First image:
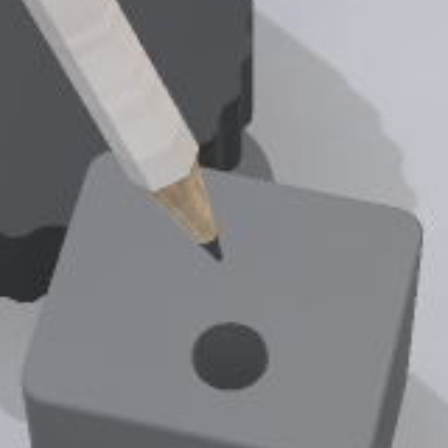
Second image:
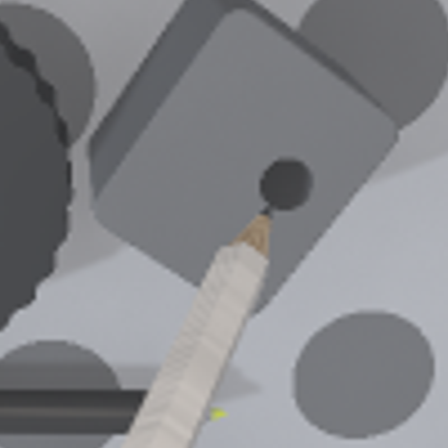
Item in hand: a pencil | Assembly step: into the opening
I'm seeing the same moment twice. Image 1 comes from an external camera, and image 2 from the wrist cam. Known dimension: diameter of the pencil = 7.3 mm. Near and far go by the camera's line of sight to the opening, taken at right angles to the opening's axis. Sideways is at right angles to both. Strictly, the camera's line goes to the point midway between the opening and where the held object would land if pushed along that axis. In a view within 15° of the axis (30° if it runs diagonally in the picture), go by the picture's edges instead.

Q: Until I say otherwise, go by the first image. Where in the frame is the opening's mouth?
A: [230, 356]
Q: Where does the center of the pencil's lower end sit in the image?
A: [219, 258]
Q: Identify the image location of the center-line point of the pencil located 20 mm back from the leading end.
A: [136, 115]
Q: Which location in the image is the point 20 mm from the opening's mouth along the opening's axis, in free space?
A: [229, 256]
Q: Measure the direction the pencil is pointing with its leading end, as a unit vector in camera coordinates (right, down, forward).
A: [0.38, 0.71, 0.59]
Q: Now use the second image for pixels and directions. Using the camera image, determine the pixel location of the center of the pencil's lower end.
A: [269, 207]
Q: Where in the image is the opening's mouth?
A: [286, 184]
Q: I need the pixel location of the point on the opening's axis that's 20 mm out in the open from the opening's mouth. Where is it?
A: [313, 232]
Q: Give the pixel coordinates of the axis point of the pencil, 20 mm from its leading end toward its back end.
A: [228, 296]
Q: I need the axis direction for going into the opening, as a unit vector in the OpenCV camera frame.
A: [-0.06, -0.47, 0.88]
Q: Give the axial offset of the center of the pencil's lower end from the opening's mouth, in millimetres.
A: 12
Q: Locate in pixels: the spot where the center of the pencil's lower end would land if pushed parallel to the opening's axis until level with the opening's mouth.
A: [255, 180]
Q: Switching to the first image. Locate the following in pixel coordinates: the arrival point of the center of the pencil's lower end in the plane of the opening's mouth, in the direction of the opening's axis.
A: [220, 317]
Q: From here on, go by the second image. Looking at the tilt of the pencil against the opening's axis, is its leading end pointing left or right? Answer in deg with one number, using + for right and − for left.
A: 28
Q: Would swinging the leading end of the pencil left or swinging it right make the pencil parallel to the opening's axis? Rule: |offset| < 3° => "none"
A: left
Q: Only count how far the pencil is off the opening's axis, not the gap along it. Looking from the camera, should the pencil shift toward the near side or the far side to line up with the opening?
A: Far side
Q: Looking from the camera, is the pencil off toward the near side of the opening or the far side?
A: Near side
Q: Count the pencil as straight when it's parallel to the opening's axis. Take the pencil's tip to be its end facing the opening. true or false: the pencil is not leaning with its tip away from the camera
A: true
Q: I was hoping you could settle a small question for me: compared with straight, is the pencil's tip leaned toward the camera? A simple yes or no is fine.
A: Yes
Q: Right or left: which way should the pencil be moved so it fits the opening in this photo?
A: right
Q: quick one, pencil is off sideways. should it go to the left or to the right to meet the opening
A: to the right
